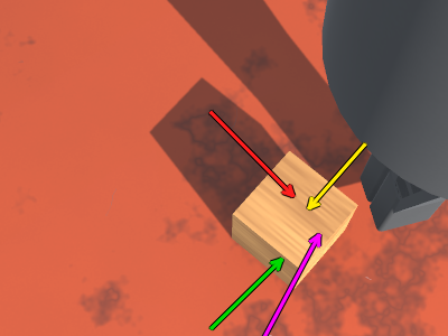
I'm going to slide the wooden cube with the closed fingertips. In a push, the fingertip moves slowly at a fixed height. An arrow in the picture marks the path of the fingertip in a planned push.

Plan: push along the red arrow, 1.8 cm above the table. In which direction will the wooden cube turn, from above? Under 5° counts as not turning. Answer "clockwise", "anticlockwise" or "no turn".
clockwise
